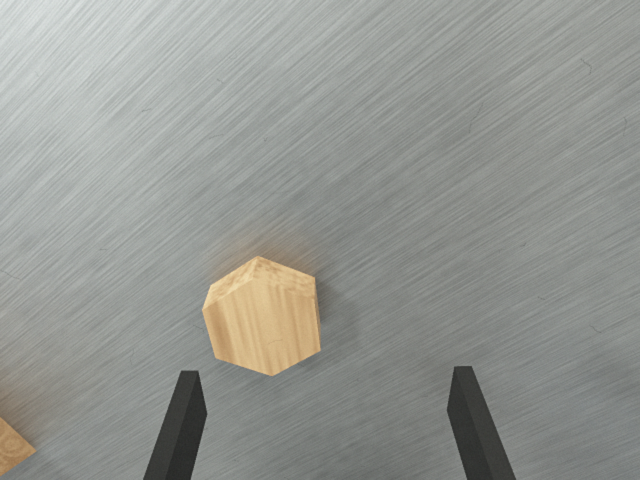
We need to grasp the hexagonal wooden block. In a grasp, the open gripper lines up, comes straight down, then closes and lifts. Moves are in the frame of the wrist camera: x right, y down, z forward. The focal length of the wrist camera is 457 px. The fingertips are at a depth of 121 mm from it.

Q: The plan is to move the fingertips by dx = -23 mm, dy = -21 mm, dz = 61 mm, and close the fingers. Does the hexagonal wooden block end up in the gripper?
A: Yes

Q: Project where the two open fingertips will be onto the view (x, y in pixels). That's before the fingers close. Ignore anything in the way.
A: (186, 287) and (349, 284)

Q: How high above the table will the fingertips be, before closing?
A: 8 mm
